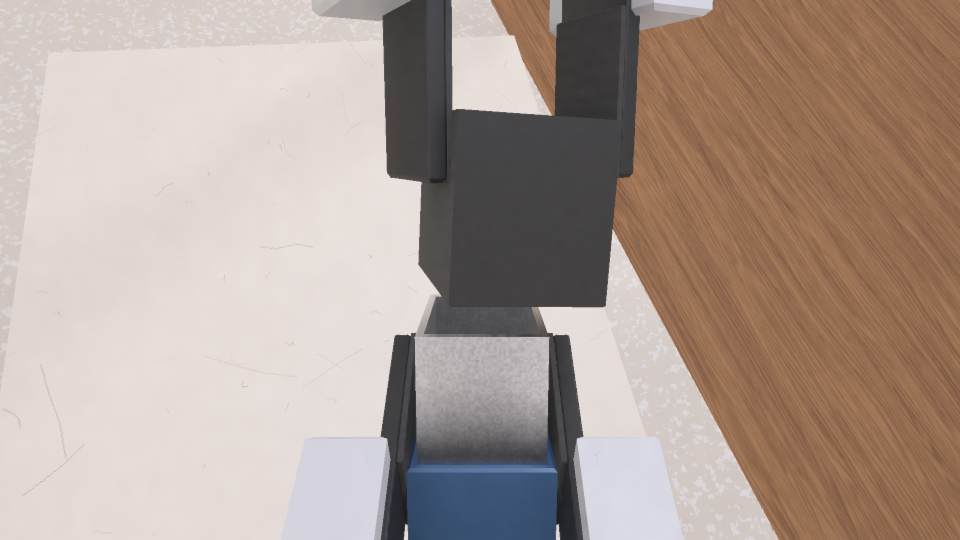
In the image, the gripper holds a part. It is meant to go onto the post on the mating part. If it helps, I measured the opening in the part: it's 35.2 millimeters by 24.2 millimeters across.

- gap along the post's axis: 6.0 mm
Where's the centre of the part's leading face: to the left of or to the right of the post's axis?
right
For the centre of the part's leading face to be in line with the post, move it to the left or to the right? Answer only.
left
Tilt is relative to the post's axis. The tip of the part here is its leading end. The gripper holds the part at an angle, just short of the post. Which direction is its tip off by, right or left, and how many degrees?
Left, 3 degrees
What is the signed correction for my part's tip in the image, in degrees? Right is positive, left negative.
3°
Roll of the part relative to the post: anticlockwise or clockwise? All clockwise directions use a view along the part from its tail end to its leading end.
anticlockwise
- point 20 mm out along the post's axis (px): (481, 211)
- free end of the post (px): (481, 313)
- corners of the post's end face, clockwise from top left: (430, 294), (533, 294), (549, 337), (414, 337)
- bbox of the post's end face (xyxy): [414, 294, 549, 337]
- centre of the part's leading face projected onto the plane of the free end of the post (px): (500, 314)
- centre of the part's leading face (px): (500, 284)
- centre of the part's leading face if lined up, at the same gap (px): (481, 283)
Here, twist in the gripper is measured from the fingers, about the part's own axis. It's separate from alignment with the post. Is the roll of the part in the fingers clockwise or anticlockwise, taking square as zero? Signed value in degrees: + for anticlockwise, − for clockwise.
-14
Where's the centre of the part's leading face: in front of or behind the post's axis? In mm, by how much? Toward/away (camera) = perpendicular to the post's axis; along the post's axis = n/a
0.9 mm in front
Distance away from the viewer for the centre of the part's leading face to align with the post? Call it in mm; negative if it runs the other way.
+0.9
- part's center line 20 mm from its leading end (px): (507, 180)
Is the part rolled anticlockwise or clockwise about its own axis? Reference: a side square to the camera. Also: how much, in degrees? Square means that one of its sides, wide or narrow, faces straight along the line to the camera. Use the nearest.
15° anticlockwise
